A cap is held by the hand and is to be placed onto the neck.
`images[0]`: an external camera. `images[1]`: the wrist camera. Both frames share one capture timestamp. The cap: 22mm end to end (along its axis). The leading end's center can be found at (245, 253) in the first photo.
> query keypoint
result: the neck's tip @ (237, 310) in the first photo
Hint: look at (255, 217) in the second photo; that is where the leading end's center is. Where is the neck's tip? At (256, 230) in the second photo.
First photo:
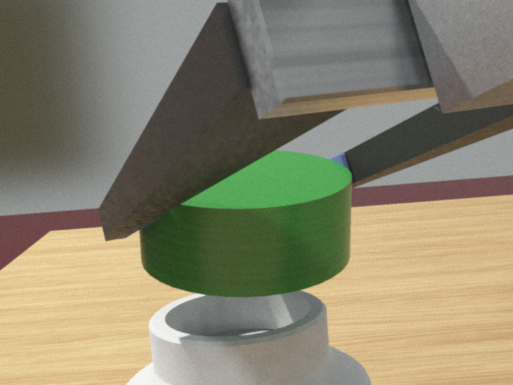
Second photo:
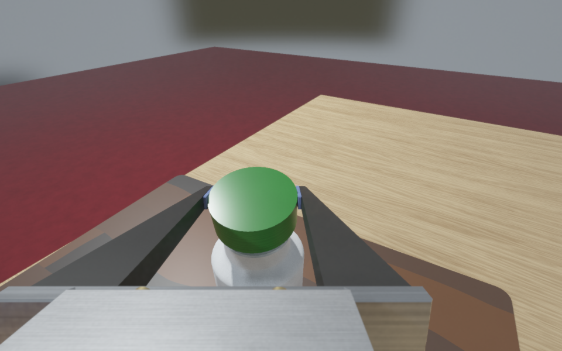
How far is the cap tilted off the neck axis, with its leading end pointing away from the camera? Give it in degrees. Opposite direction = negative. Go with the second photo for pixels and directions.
8
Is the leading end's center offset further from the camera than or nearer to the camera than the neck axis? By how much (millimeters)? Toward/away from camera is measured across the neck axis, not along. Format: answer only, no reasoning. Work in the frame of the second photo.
5.8 mm nearer
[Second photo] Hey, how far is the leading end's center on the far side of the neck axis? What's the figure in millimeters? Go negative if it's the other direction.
-5.8
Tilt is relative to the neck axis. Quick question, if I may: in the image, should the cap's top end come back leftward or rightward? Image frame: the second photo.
It should come back 2° rightward.
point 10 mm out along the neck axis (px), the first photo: (234, 276)
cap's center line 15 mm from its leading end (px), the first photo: (244, 200)
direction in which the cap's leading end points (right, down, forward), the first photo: [0.02, 0.96, 0.29]
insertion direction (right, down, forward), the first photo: [0.08, 0.98, 0.16]
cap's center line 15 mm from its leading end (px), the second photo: (253, 202)
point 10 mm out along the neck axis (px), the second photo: (255, 219)
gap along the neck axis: 17.1 mm
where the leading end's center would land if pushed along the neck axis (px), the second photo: (257, 235)
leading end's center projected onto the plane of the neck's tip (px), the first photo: (251, 314)
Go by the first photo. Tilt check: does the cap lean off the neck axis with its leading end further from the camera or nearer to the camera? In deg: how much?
8° further
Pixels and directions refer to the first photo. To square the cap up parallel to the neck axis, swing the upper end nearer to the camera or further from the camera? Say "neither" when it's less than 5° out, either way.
further
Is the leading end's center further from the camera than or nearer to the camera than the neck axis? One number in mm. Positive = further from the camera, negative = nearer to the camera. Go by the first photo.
-4.6
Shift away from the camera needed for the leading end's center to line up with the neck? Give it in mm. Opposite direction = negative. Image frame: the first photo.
4.6
